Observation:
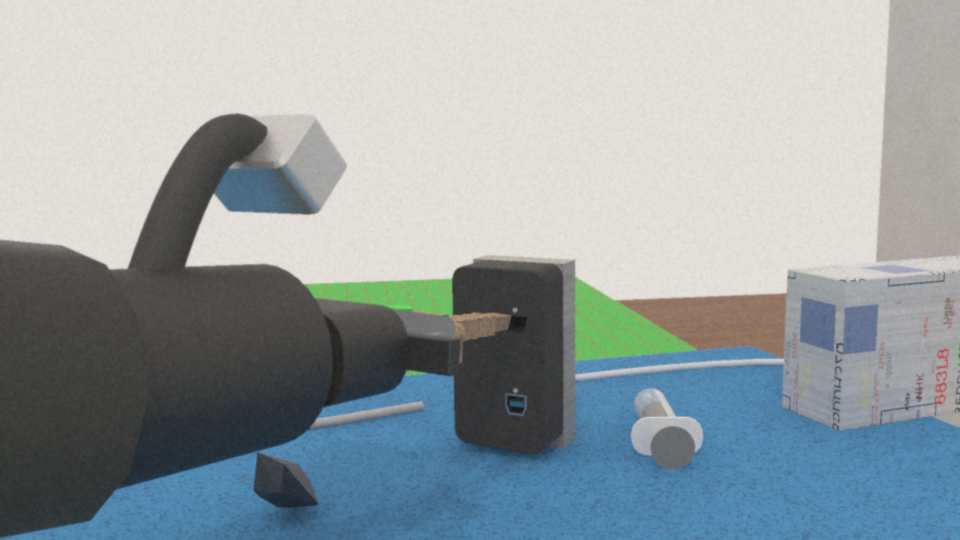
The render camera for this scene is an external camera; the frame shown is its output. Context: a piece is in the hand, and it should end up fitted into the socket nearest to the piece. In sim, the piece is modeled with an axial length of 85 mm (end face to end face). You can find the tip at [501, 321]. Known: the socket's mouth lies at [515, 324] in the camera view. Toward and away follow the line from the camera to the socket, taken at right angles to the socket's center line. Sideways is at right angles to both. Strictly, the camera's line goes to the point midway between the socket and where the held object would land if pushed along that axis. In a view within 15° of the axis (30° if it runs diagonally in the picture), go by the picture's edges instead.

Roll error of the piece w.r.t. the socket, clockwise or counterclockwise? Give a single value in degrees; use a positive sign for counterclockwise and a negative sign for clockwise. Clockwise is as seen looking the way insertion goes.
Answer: -2

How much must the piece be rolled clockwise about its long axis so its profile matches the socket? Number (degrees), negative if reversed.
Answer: -2

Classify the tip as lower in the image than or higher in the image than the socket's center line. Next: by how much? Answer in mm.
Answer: 3.8 mm higher

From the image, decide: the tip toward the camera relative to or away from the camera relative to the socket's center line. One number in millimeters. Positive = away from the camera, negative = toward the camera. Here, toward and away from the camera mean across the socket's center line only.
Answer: 0.5

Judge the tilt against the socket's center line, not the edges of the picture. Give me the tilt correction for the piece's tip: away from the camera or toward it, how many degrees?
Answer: Away from the camera, 2°

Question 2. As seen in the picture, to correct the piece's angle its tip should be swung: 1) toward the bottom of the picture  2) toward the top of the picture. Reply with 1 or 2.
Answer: 2

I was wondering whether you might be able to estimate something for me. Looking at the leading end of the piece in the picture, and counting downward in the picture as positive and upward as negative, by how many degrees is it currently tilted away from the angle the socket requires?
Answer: +8°

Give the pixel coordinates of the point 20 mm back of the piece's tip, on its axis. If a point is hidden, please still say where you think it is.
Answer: [477, 325]

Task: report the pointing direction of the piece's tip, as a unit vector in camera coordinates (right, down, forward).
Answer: [0.53, -0.03, 0.85]

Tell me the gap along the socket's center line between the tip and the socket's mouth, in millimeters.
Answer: 9.6

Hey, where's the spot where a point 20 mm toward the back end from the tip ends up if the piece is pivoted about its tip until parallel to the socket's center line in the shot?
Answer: [480, 330]

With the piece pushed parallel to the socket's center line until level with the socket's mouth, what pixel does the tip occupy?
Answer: [510, 317]

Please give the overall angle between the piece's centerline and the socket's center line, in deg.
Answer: 8
